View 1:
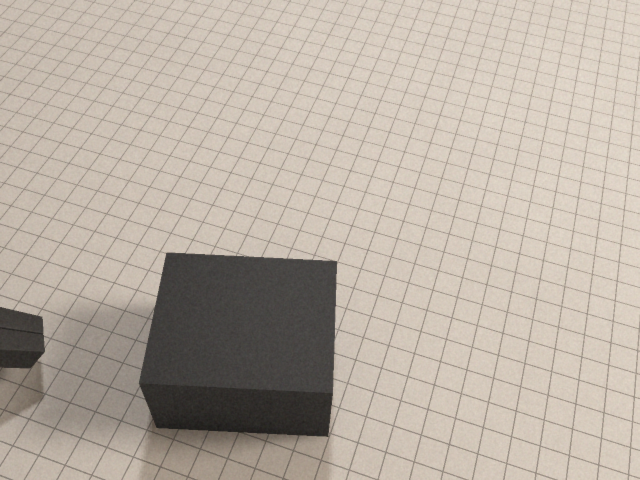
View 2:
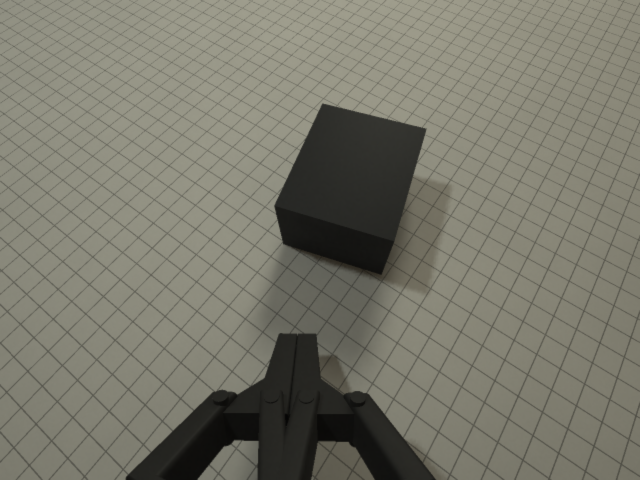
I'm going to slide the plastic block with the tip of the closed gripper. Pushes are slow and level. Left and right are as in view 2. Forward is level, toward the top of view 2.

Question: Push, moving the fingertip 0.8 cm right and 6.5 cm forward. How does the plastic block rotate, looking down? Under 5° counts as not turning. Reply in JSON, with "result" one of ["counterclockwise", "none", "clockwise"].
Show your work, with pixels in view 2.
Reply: The push goes from [297, 345] to [319, 203].
In view 2, it goes mostly up.
The center of mass is at [351, 188]. Projected to the push's height, it's at [351, 194].
The push's line passes left of the center of mass.
Pushing up, left of the center of mass, turns it clockwise.
Answer: {"result": "clockwise"}

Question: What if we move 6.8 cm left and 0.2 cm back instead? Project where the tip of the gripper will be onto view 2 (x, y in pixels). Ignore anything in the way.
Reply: [121, 351]

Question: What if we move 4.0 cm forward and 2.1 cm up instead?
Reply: [297, 227]

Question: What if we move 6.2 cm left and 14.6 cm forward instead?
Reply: [195, 82]

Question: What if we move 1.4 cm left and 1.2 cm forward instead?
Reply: [264, 315]
